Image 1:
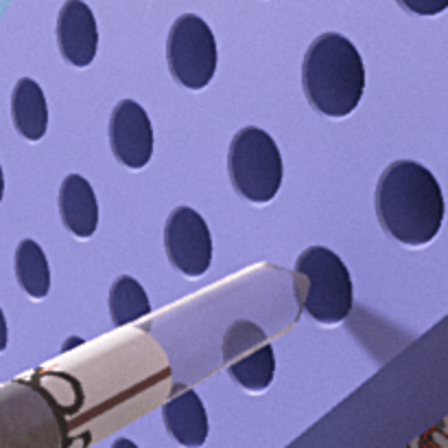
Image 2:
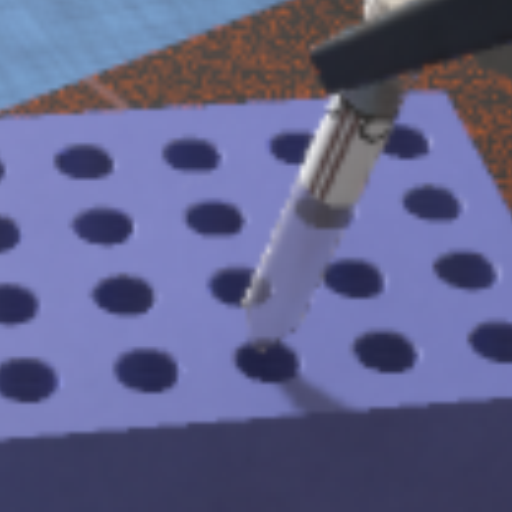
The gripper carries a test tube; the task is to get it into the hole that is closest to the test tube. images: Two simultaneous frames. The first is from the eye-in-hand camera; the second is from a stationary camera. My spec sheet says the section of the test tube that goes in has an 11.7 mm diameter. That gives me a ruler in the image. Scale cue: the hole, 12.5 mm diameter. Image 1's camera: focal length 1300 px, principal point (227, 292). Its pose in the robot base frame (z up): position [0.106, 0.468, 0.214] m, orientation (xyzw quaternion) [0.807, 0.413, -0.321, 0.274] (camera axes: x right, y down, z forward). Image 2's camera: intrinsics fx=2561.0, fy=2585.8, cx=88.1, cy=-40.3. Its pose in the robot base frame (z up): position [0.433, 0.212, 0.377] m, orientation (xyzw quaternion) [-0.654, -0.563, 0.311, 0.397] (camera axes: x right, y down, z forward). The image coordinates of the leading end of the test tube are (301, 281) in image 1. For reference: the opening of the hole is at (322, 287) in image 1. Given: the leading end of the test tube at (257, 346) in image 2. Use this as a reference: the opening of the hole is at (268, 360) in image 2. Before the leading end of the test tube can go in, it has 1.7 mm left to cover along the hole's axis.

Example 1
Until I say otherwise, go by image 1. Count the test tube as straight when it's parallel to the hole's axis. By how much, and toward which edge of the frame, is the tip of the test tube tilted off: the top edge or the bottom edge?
8° toward the top edge

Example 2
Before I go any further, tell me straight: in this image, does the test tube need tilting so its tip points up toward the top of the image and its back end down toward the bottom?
No

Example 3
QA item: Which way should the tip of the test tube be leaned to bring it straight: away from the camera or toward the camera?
The tip should be leaned 14° toward the camera.

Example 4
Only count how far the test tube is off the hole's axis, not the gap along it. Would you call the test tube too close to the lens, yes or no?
No

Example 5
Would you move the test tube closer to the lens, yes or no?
Yes

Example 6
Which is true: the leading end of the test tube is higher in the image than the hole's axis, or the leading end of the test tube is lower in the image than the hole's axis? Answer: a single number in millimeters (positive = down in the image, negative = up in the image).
-1.6

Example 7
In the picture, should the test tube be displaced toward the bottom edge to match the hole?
Yes
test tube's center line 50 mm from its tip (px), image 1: (117, 378)
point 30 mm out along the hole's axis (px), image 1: (179, 323)
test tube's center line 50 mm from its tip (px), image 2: (337, 167)
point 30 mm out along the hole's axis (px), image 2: (280, 232)
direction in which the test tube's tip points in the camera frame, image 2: [-0.25, 0.74, 0.62]
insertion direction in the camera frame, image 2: [-0.04, 0.87, 0.49]
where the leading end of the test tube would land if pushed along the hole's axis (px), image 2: (256, 353)
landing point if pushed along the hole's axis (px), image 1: (309, 280)
